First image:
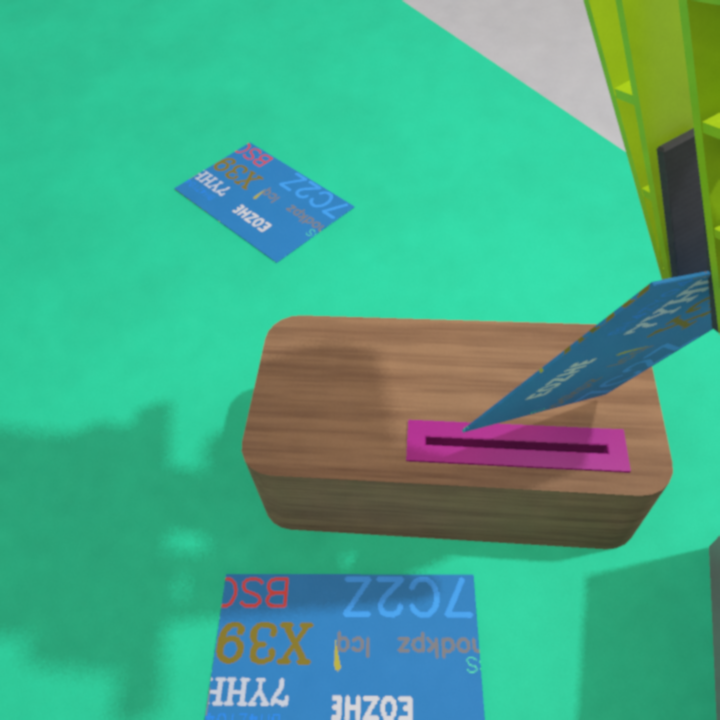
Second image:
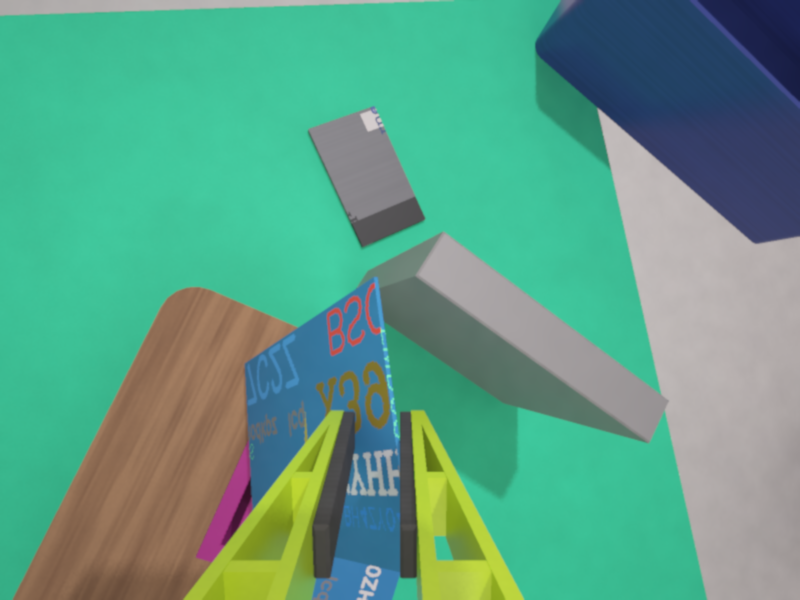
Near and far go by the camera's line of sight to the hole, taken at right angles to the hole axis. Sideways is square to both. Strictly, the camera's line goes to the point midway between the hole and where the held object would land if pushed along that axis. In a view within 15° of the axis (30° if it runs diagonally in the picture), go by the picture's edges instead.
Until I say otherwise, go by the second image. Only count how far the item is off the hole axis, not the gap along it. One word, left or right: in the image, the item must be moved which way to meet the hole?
right
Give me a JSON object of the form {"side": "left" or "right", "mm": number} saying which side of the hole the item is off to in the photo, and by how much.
{"side": "left", "mm": 3.9}
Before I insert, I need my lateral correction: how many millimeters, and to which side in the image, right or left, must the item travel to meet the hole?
3.9 mm, right
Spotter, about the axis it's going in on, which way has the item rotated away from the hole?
Counterclockwise
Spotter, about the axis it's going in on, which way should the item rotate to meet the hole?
Clockwise
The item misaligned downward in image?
No
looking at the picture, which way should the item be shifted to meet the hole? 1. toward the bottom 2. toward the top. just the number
1
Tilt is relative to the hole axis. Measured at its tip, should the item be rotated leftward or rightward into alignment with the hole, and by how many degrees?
Rightward, 17°
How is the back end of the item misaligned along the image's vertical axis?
Tilted up
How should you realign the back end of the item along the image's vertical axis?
Tilt it down
